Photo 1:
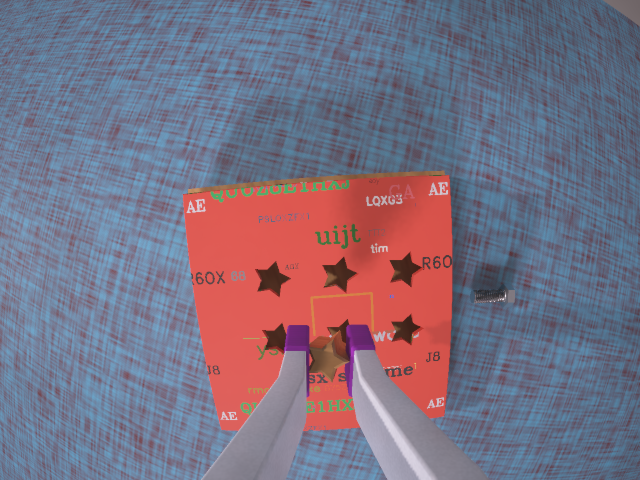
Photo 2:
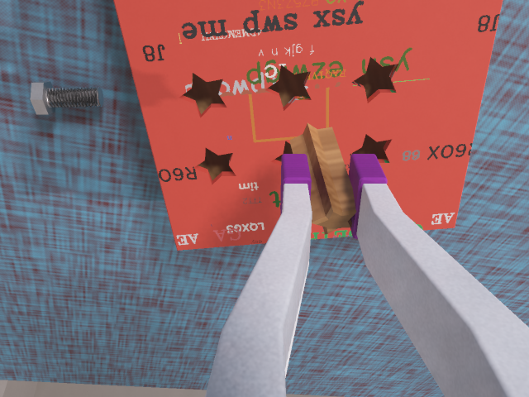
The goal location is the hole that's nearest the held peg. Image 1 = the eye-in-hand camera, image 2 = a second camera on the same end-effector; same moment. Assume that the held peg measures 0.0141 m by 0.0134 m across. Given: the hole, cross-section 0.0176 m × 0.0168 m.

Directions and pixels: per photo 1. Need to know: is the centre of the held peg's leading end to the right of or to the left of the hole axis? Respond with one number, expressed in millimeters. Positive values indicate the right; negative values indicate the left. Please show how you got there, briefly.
Leading end at [334, 346], hole at [342, 336]
Gap along the axis ≈ 25.5 mm
Pushed straight in, it lands at [332, 324]
Its miss has a component of 8.9 px to the left
Scale that way ≈ 2.1 px/mm
Offset = 8.9 / 2.1 = 4.2 mm
Answer: -4.2

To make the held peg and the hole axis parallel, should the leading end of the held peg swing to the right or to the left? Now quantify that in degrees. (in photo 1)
left, 4°

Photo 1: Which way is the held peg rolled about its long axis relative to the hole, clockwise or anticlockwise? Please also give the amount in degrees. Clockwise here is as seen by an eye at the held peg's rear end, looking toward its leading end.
clockwise, 5°

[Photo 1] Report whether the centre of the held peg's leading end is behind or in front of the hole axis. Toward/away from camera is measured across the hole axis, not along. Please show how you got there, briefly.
Photo 1: leading end at [334, 346], hole at [342, 336]
Photo 2: leading end at [311, 136], hole at [290, 87]
Let g be the gap along the axis, d the offset away from photo 1's camera, and s the offset to the right in photo 1
s ≈ -4.2 mm
In photo 1 it looks 3.8 mm out along the axis: 0.39 g + 0.92 d + 0.03 s = 3.8
In photo 2 it looks 16.4 mm out along the axis: 0.39 g - 0.92 d - 0.09 s = 16.4
Solving: g = 25.6 mm, d = -6.6 mm
Answer: in front

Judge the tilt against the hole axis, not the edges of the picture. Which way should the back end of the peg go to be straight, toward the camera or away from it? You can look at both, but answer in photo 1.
Away from the camera, by 18°.

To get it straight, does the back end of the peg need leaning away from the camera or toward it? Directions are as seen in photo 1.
Away from the camera
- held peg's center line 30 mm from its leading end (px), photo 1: [326, 359]
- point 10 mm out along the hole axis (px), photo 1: [343, 344]
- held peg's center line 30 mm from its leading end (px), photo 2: [333, 211]
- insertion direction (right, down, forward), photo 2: [-0.03, -0.59, 0.81]
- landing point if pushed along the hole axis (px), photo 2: [303, 103]
